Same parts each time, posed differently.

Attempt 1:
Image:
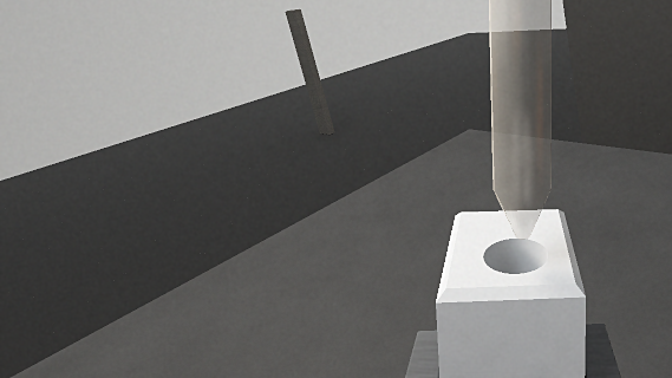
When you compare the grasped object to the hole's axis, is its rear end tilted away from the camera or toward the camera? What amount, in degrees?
away, 1°
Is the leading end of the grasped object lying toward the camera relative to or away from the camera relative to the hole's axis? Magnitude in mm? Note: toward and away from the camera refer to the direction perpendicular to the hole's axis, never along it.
toward, 4.3 mm
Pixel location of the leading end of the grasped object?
[522, 236]
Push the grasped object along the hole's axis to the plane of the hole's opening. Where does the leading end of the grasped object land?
[523, 268]

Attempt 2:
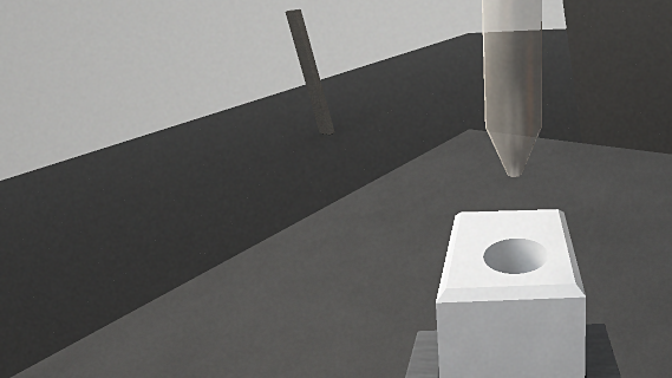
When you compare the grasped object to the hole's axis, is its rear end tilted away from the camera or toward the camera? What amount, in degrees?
0°
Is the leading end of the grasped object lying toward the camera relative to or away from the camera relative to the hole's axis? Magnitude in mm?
0.0 mm
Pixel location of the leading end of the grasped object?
[514, 174]
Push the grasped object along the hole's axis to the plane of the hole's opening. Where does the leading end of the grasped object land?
[515, 255]

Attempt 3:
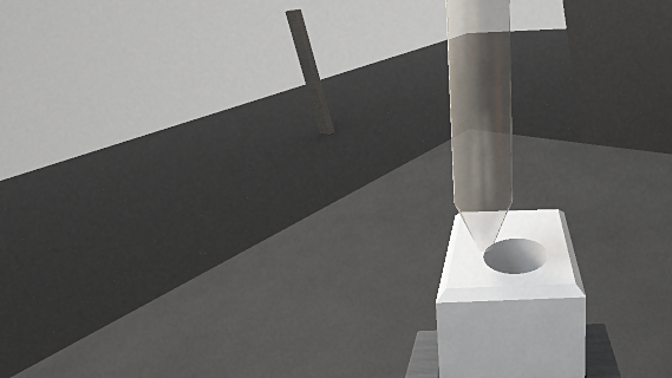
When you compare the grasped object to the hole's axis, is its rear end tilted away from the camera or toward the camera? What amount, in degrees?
0°
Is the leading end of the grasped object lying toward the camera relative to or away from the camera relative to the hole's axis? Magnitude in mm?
toward, 4.2 mm
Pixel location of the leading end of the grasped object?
[485, 247]
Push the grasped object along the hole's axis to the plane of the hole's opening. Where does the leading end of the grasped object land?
[485, 269]

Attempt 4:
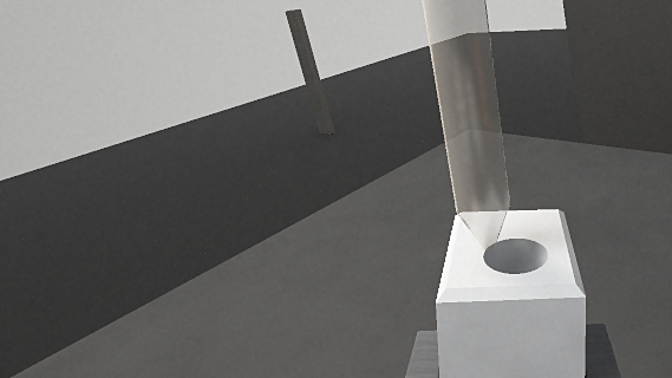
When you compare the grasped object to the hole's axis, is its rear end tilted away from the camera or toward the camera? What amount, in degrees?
toward, 7°
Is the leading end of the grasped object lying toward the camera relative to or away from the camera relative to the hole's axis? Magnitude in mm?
away, 2.9 mm
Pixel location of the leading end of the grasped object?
[488, 246]
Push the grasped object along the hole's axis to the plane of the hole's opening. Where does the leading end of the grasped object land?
[489, 247]

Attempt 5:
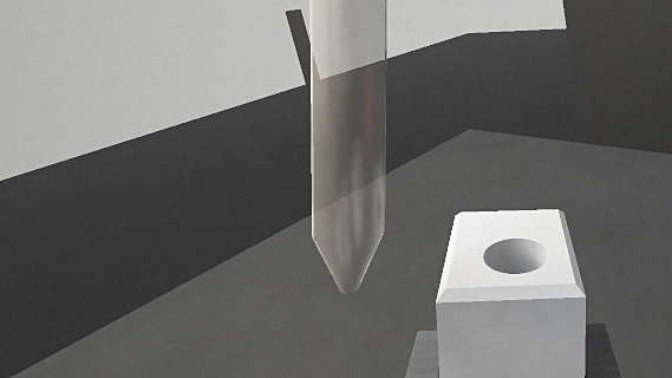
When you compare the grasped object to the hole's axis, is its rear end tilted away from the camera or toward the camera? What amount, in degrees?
away, 4°
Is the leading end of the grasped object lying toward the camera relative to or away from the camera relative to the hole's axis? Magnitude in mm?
toward, 11.5 mm
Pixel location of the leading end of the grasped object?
[349, 289]
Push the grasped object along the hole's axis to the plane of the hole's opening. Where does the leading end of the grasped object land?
[352, 317]

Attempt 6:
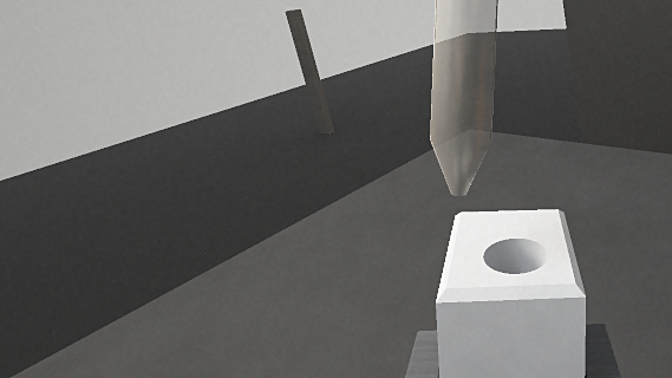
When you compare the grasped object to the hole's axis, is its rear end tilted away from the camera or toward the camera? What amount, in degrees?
away, 6°
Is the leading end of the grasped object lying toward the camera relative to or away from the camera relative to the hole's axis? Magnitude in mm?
toward, 5.7 mm
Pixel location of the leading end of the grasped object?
[458, 193]
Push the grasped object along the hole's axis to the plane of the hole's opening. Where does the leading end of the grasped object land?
[461, 276]

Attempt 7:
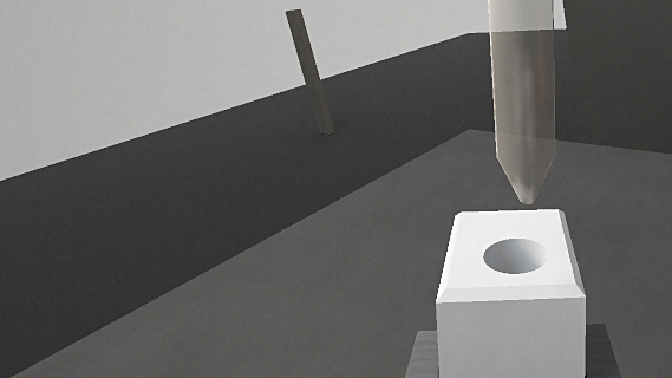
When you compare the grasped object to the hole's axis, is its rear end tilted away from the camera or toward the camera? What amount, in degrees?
toward, 7°
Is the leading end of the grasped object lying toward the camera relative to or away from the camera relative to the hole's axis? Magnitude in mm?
toward, 2.8 mm
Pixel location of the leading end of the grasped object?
[527, 200]
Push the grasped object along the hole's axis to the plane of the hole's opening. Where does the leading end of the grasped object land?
[528, 263]

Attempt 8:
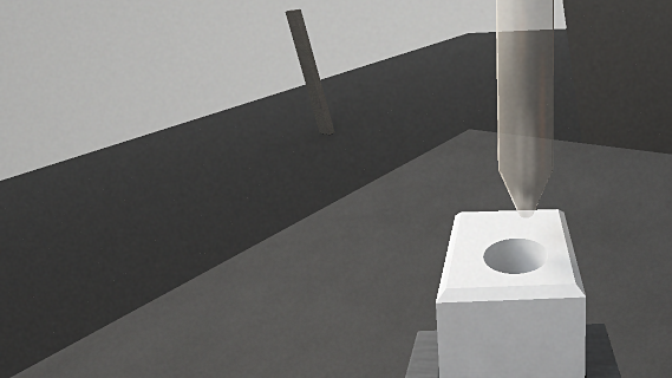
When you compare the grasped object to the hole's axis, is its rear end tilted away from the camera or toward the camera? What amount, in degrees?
away, 2°
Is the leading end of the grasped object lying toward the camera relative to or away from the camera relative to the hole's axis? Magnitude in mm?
away, 1.1 mm
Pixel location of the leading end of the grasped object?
[526, 214]
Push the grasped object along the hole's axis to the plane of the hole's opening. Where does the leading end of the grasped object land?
[526, 251]
